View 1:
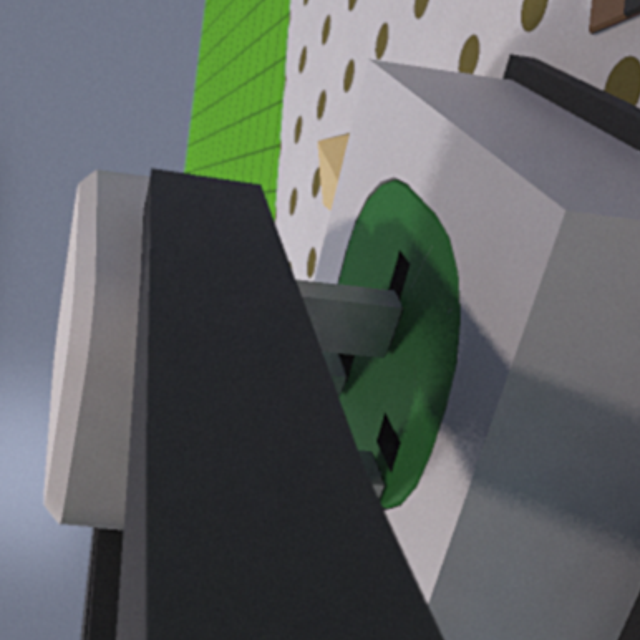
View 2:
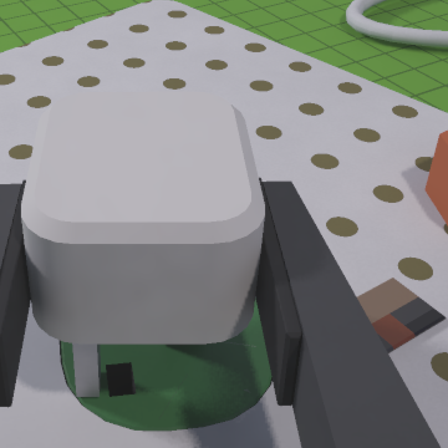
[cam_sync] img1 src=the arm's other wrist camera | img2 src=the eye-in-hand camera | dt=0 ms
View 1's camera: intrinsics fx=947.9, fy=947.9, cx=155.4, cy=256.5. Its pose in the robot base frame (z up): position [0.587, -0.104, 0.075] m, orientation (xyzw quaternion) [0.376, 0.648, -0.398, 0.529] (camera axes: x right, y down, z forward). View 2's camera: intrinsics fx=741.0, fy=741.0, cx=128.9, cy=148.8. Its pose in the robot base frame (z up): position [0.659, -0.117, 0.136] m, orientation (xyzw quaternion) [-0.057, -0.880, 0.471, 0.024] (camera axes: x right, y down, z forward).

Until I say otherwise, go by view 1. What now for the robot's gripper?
Twist the held plug 8° counterclockwise, as seen from its back end. Shift the held plug 4.6 mm up in the image. Then slide it straight in.
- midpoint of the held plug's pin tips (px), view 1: (376, 370)
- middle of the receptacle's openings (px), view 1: (382, 336)
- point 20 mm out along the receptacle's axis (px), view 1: (237, 320)
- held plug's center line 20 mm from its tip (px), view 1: (232, 354)
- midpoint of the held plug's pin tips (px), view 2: (142, 336)
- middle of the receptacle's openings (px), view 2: (163, 327)
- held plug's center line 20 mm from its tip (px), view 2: (142, 256)
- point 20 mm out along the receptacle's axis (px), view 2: (165, 248)
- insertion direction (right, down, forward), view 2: [0.01, 0.83, 0.56]
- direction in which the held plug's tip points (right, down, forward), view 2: [0.01, 0.83, 0.56]
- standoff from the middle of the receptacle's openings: 0.1 mm
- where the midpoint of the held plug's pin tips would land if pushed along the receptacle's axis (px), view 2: (142, 336)
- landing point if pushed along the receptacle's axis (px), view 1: (377, 370)
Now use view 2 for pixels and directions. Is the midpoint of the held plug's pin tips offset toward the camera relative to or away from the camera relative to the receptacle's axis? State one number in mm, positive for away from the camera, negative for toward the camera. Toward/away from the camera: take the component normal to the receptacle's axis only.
-2.4
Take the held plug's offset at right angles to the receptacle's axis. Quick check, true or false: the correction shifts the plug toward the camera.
False
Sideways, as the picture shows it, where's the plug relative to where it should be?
Too far left
